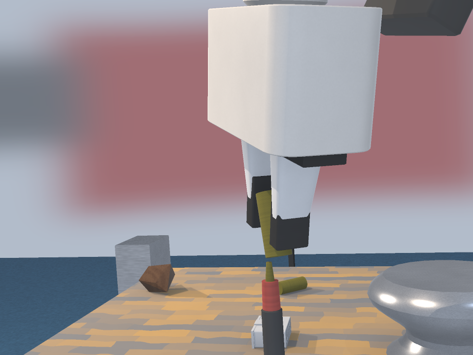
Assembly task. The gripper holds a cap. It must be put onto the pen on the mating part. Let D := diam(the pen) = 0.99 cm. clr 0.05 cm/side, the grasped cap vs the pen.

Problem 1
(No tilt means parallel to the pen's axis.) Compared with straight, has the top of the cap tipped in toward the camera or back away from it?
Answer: It has tipped 13.3 degrees back away from the camera.
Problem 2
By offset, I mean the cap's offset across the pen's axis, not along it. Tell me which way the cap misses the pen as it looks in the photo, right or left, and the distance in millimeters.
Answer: Right, 6 millimeters
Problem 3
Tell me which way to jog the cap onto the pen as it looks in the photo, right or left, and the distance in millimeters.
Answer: Left, 6 millimeters
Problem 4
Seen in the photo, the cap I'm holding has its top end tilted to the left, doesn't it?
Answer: Yes
